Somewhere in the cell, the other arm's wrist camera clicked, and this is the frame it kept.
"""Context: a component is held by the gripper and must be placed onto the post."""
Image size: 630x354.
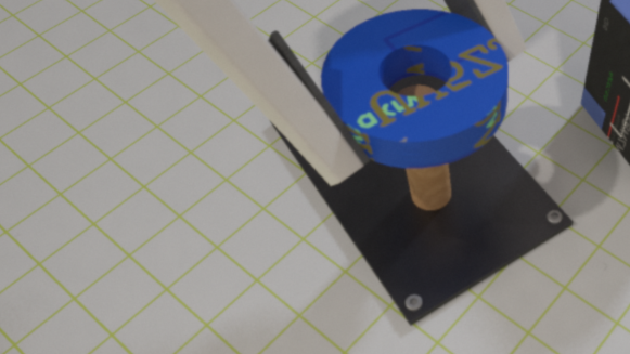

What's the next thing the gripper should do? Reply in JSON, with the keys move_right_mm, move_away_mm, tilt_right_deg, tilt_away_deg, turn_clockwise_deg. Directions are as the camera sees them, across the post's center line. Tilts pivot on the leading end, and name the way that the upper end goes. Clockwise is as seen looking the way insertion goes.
{"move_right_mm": -1.1, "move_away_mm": 0.2, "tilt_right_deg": 0, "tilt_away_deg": 0, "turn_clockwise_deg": 0}
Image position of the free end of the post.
(417, 102)
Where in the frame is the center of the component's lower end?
(419, 99)
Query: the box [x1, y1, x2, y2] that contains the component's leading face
[331, 39, 507, 168]
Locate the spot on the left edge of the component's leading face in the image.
(330, 110)
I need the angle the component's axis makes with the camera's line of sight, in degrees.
46°
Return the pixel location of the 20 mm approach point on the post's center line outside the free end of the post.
(409, 53)
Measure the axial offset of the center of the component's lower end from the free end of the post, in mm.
1.5 mm
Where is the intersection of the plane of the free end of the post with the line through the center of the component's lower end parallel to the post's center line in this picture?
(420, 102)
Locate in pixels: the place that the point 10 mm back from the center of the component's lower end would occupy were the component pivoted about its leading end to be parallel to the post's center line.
(416, 75)
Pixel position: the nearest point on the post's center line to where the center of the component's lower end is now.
(416, 99)
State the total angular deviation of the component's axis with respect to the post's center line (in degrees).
0°
